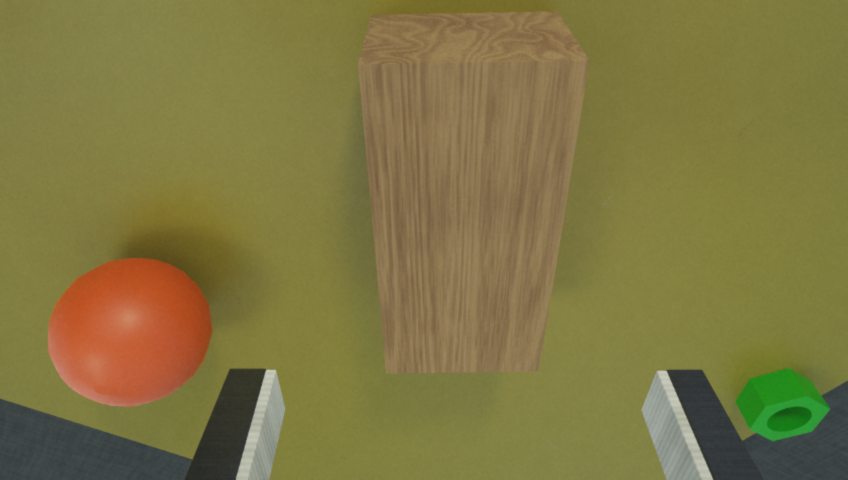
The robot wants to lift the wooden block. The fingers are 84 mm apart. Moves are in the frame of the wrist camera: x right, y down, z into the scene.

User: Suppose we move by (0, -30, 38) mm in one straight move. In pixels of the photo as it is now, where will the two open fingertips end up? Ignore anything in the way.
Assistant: (313, 254) and (596, 255)

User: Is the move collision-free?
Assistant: Yes.

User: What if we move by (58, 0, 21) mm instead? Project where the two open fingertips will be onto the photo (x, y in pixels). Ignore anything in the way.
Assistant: (519, 368) and (834, 368)

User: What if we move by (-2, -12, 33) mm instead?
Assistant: (302, 315) and (594, 316)
